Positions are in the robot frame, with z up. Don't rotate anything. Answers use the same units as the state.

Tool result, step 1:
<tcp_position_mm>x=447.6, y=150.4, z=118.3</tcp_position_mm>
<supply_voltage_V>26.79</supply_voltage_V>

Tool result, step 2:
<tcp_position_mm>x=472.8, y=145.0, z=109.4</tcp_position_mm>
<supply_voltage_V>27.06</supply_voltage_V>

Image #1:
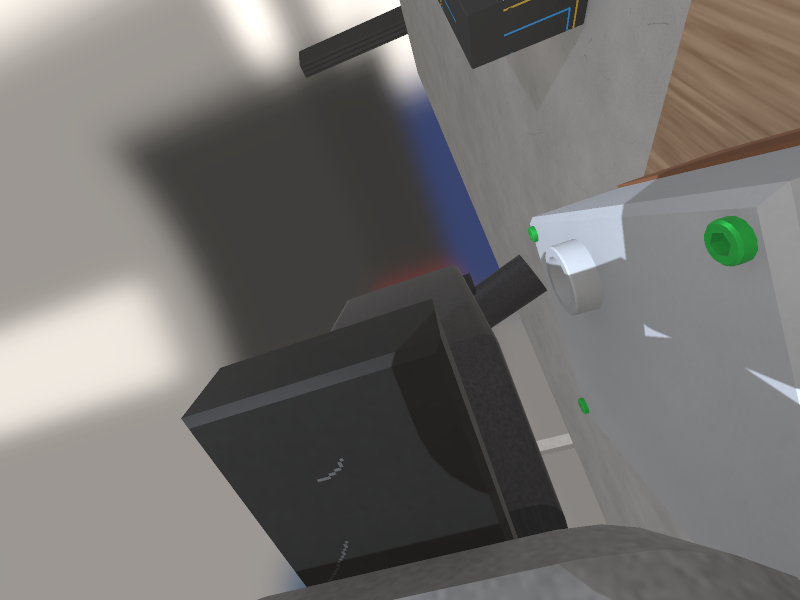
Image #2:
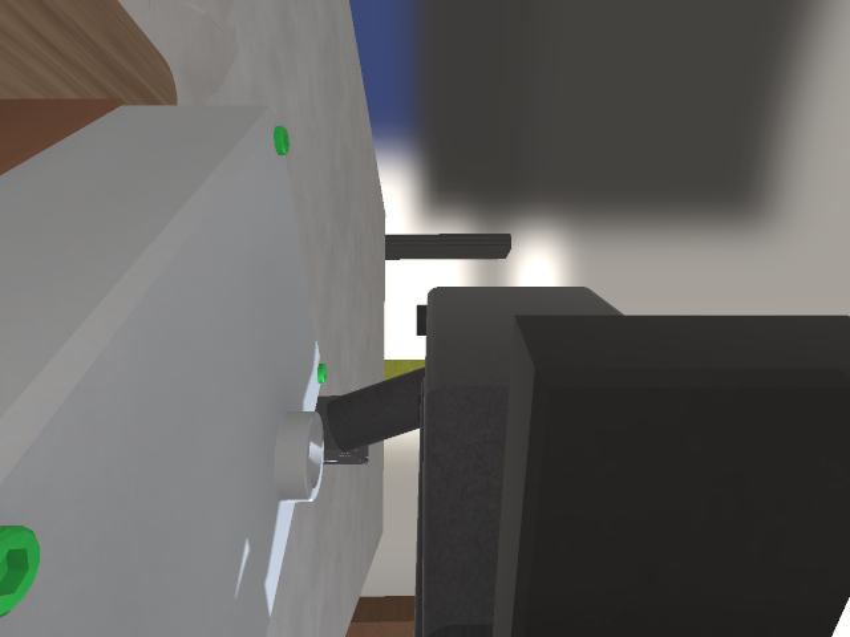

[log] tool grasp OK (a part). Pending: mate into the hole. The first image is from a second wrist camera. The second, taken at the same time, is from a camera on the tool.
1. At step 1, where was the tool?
x=447.6, y=150.4, z=118.3
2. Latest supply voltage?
27.06 V
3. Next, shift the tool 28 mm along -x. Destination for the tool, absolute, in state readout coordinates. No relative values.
x=444.8, y=145.0, z=109.4
